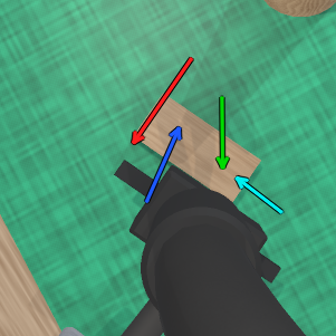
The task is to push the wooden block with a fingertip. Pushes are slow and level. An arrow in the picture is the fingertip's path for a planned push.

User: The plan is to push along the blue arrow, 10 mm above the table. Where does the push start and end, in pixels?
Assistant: From (146, 201) to (178, 128)

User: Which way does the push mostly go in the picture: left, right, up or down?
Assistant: up

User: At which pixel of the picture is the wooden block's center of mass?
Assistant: (197, 147)

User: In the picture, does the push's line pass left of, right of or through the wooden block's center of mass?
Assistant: Left of it

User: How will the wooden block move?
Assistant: It slides, and turns clockwise by about 30° (seen from above).
